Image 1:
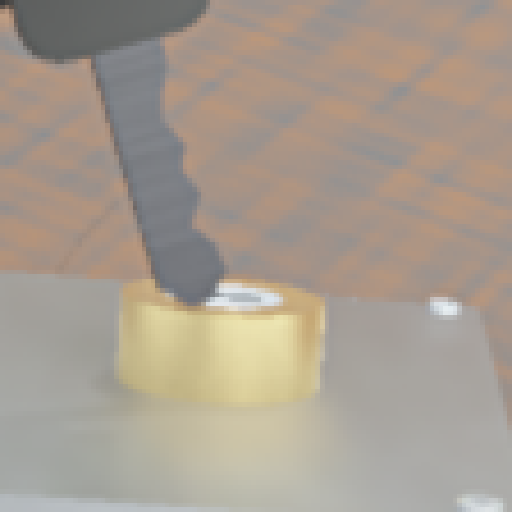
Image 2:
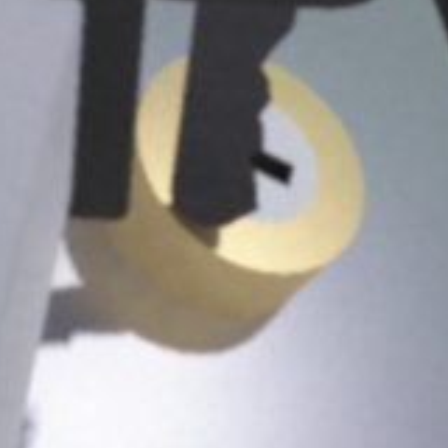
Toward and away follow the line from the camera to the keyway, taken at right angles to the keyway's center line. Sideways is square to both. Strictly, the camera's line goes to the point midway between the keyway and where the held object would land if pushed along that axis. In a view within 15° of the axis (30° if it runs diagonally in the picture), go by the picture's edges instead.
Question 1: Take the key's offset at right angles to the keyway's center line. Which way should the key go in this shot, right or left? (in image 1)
It should go right.

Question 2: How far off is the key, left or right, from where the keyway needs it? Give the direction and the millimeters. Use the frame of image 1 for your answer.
2.8 mm left

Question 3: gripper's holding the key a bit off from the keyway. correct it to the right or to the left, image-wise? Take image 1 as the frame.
to the right

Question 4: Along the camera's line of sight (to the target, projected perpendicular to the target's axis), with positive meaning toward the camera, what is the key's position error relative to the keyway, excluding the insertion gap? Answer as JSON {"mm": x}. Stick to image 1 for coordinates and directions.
{"mm": 9.2}

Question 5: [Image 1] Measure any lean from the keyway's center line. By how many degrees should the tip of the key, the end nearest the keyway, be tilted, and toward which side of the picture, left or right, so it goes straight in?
20° to the left

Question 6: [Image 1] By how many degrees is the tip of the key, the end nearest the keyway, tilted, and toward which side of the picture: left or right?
20° to the right

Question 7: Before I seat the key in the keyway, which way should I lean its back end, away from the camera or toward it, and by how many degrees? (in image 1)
Toward the camera, by 2 degrees.

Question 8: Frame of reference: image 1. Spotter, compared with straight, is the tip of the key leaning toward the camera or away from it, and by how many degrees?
Toward the camera, 2°
